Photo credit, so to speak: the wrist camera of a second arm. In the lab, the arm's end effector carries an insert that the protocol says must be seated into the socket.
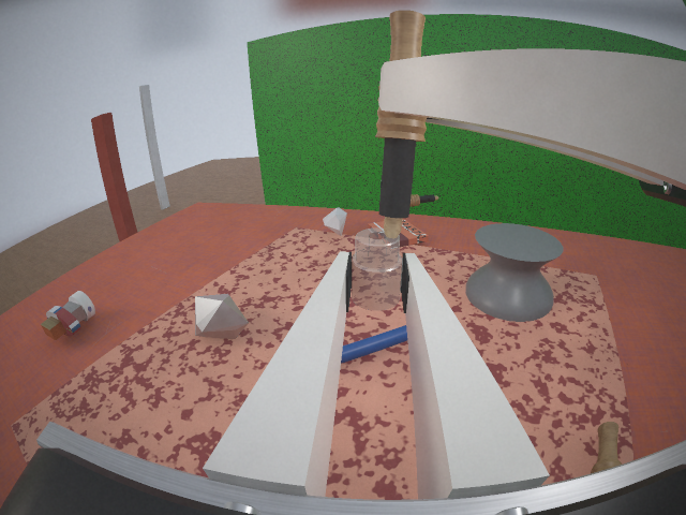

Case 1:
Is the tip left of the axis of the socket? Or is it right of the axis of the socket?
right

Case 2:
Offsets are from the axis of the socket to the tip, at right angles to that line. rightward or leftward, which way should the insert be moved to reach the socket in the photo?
leftward

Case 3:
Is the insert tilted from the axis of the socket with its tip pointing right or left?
left

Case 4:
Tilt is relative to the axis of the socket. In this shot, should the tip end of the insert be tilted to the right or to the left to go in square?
It should be tilted to the right.

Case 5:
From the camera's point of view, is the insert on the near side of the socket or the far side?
The near side.

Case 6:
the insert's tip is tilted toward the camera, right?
yes

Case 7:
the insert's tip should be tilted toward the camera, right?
no

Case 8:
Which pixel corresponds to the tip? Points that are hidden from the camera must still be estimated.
(391, 237)

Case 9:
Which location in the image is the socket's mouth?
(377, 235)

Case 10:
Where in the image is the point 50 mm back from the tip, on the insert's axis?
(404, 80)

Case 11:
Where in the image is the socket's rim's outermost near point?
(377, 239)

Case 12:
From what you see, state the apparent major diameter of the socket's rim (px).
18 px

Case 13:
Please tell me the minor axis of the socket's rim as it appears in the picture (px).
7 px

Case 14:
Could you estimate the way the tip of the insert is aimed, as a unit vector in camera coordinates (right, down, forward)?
[-0.06, 0.95, 0.32]

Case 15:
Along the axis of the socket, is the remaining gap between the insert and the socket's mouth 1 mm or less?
yes

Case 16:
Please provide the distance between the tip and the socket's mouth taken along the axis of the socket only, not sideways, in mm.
0.4 mm

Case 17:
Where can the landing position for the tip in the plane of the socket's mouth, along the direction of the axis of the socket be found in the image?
(391, 238)
